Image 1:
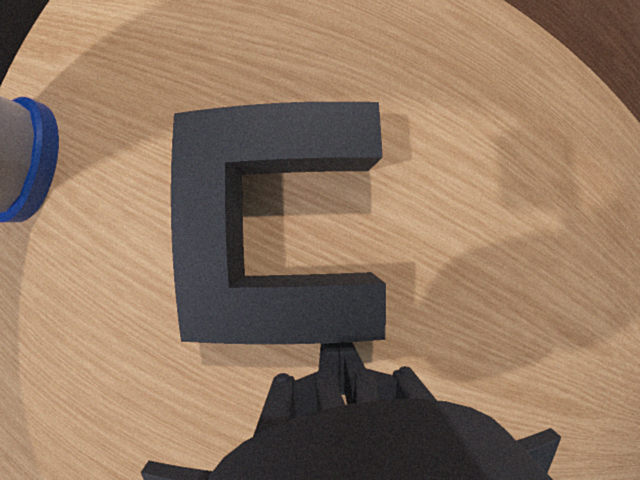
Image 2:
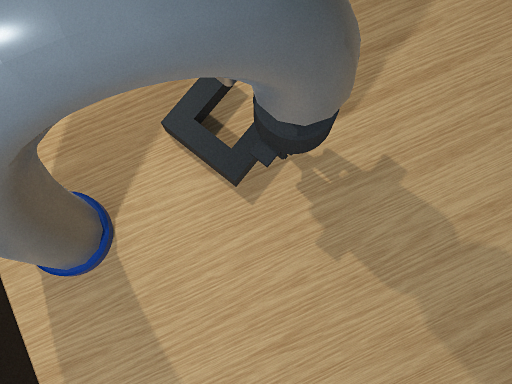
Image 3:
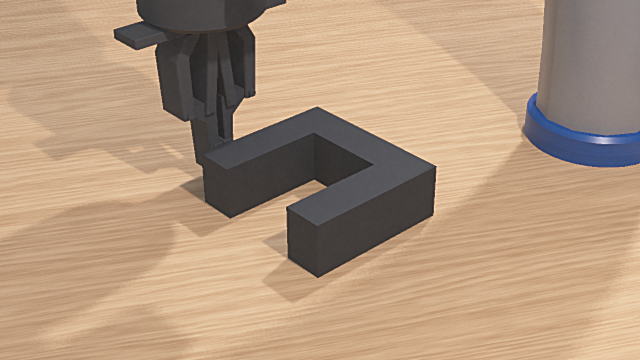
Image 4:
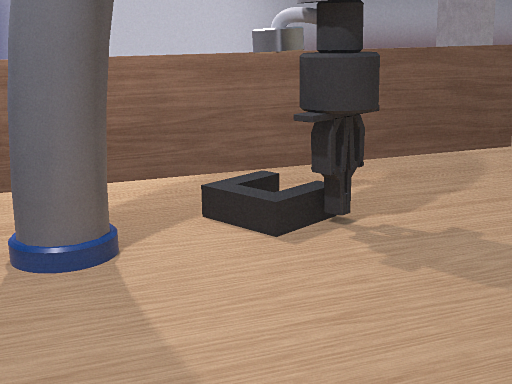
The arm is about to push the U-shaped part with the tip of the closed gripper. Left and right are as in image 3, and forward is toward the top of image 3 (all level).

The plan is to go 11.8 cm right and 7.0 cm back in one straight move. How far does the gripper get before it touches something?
About 0.6 cm
